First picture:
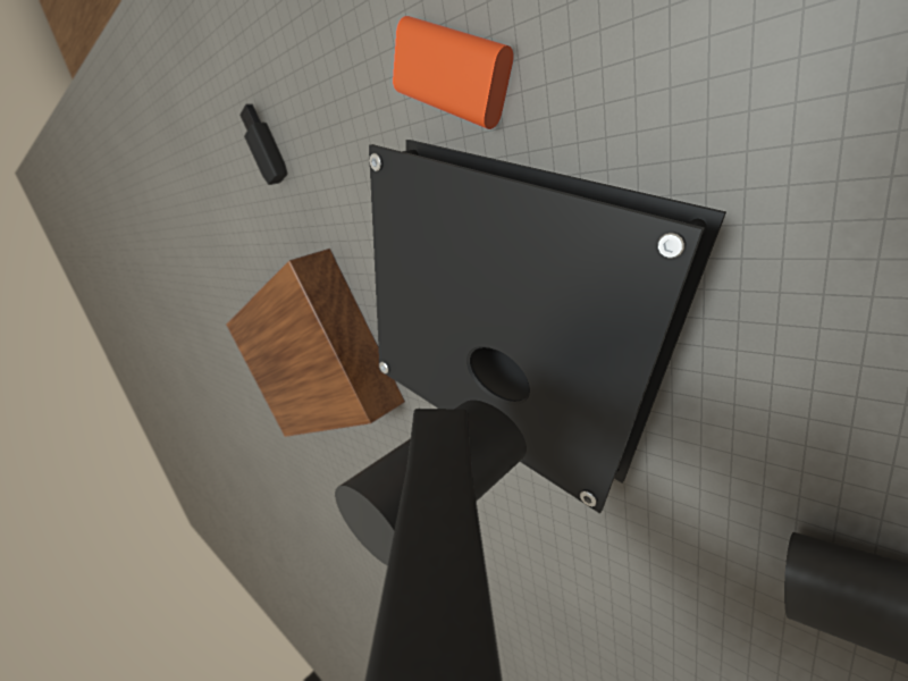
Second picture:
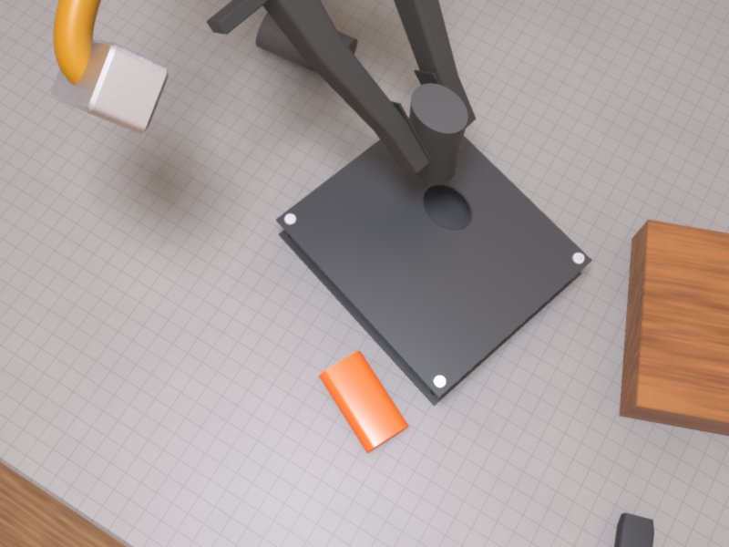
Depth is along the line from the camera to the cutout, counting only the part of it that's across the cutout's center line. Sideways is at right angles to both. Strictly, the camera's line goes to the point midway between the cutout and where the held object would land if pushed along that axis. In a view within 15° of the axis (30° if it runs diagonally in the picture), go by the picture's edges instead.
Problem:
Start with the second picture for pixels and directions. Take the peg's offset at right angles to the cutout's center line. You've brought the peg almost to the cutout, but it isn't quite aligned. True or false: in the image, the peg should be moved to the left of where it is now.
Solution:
False
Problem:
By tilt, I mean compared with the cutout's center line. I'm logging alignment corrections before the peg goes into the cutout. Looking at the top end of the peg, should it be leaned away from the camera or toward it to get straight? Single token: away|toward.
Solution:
away
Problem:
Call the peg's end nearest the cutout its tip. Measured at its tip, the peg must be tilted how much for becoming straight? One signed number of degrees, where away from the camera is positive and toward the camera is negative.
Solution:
-2°
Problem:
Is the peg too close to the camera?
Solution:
No.
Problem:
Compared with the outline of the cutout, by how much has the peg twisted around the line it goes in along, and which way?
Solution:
Anticlockwise, 3°.
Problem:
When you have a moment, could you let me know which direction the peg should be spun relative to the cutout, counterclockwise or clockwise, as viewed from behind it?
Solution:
Clockwise
